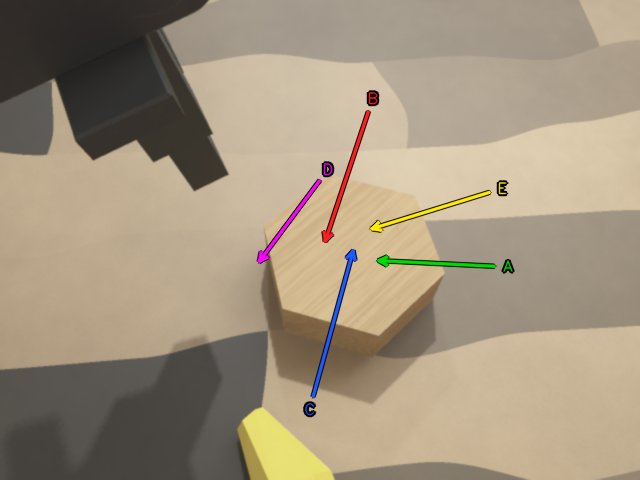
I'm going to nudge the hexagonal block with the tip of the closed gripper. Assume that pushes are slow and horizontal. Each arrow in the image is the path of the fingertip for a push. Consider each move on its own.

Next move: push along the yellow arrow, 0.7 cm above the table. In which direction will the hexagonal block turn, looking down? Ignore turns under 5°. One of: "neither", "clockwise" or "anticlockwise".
anticlockwise

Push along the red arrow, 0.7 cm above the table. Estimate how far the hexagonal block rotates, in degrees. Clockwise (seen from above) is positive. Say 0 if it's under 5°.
-27
